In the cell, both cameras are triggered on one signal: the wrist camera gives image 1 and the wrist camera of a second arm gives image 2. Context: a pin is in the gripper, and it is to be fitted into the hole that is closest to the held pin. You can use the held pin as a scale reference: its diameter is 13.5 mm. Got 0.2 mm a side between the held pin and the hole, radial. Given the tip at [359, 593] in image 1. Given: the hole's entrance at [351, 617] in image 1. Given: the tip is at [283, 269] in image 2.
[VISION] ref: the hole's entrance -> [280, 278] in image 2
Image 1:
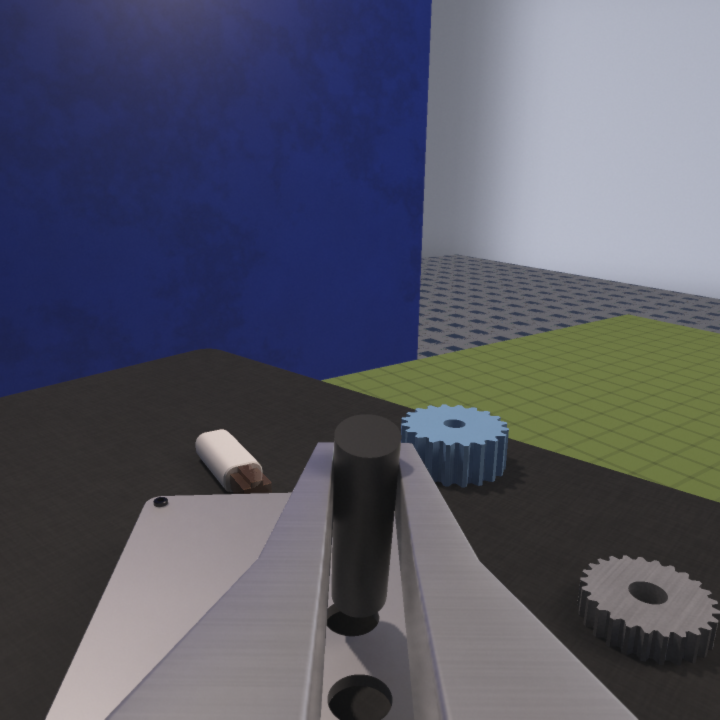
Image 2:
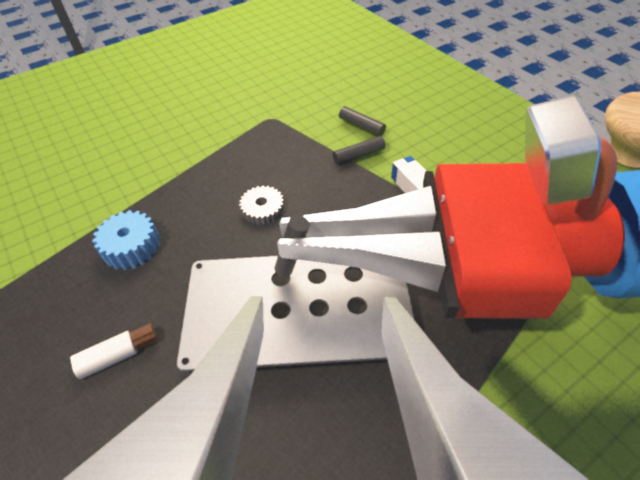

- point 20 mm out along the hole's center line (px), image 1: [352, 547]
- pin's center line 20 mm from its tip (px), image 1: [362, 536]
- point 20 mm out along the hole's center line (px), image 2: [277, 261]
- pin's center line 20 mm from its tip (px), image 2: [289, 251]
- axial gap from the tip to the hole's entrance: 9 mm
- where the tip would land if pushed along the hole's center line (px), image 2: [284, 276]
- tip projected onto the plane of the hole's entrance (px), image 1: [358, 624]
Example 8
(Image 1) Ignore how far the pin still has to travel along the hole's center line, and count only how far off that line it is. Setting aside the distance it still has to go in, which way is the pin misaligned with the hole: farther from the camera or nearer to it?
Nearer
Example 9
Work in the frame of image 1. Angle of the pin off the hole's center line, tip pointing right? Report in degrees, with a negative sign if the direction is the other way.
-1
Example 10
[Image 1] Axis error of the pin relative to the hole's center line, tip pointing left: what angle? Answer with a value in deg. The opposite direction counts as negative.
1
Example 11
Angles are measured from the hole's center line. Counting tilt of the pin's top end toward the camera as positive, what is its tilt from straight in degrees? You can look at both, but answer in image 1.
16°
